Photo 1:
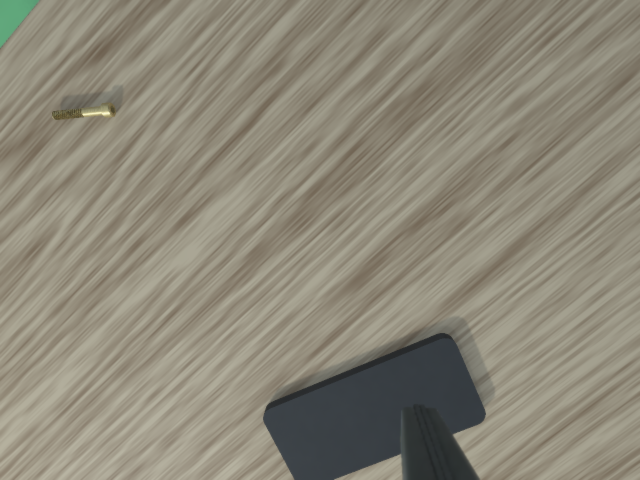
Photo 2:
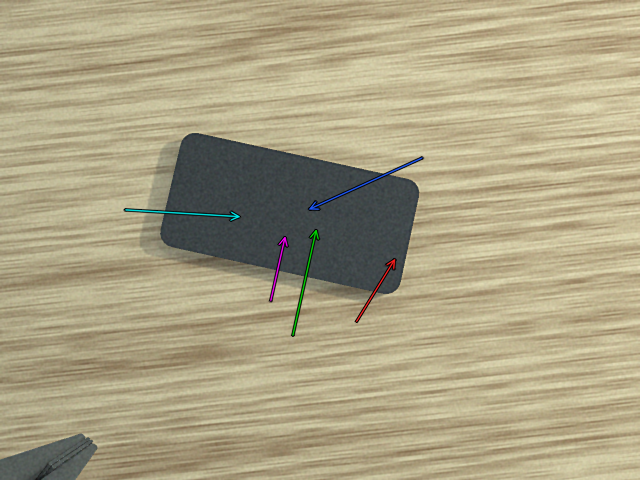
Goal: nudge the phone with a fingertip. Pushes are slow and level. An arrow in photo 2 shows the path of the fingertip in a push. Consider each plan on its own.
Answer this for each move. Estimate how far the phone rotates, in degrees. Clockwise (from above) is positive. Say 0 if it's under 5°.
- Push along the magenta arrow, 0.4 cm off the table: 0
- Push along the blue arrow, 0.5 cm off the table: 19
